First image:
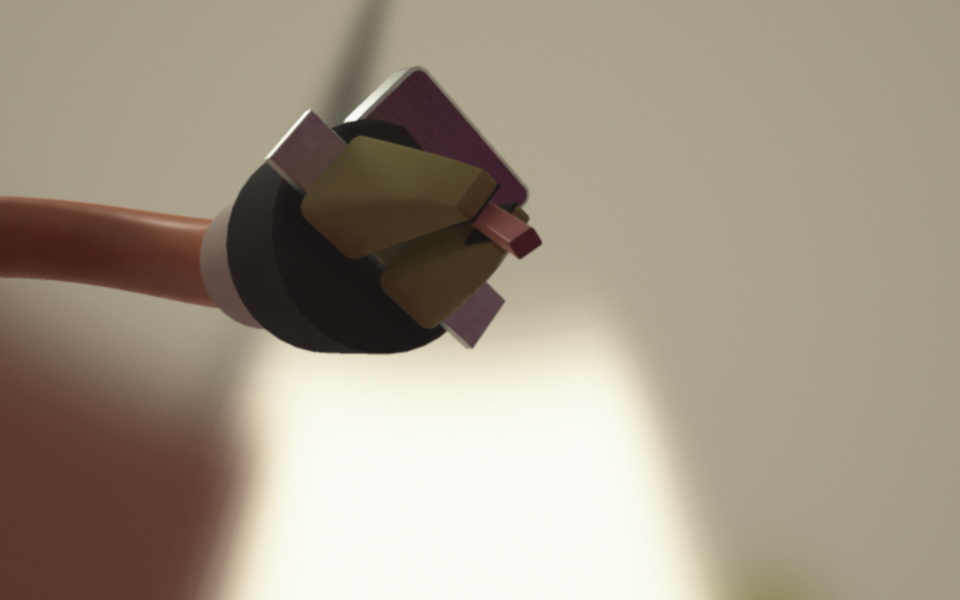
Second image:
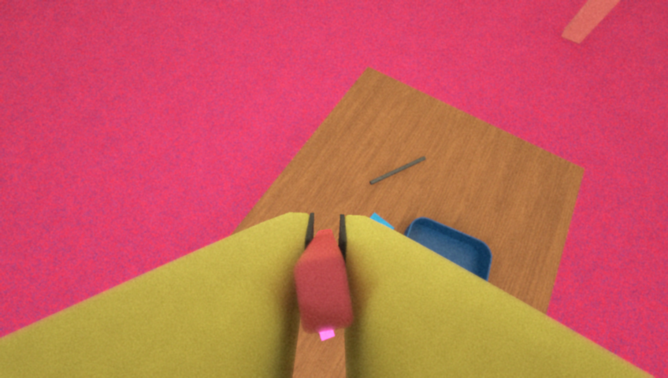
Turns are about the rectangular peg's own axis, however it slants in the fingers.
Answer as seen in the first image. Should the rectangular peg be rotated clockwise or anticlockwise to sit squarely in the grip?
anticlockwise
